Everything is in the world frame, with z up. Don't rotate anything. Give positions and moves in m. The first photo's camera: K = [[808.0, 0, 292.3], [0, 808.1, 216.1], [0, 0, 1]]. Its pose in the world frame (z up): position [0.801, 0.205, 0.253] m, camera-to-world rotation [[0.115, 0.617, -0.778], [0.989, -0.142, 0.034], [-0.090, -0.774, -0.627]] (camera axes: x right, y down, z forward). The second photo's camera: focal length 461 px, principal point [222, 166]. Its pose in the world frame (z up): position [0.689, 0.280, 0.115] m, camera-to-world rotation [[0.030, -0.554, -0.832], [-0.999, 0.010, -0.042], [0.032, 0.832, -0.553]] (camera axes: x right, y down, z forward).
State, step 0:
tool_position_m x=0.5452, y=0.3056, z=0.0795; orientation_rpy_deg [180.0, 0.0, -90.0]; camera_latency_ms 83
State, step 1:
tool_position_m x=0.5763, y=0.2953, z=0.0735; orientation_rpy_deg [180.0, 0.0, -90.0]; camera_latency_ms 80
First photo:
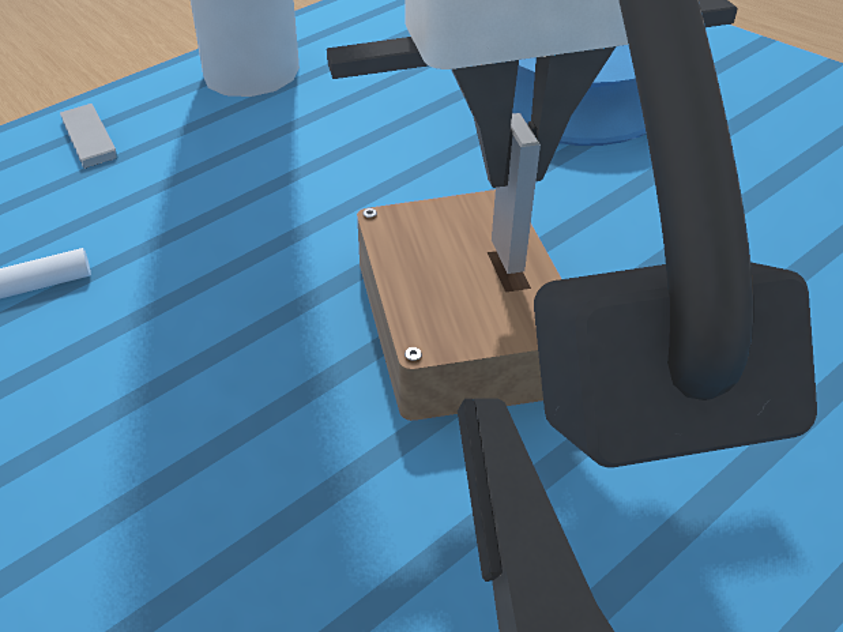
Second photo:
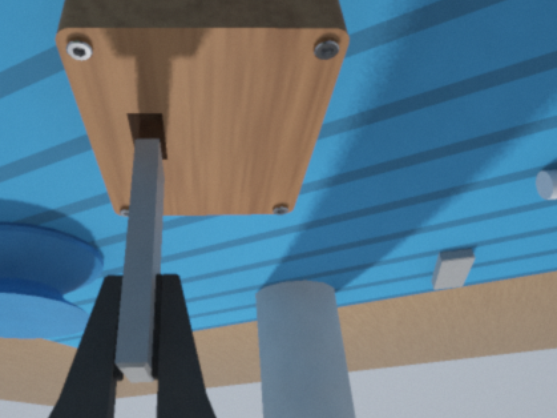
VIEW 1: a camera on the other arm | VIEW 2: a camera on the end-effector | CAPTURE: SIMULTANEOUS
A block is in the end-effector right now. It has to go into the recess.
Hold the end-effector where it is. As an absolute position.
x=0.5763, y=0.2953, z=0.0735
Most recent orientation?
[180.0, 0.0, -90.0]
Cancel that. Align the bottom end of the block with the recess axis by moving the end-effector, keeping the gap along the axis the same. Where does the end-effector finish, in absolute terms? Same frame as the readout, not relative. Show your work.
Now at x=0.5763, y=0.2953, z=0.0735
Move by x=-0.0004, y=0.0012, z=0.0000
x: 0.5763 - 0.0004 = 0.5759
y: 0.2953 + 0.0012 = 0.2965
z: 0.0735 + 0.0000 = 0.0735
Answer: x=0.5759, y=0.2965, z=0.0735
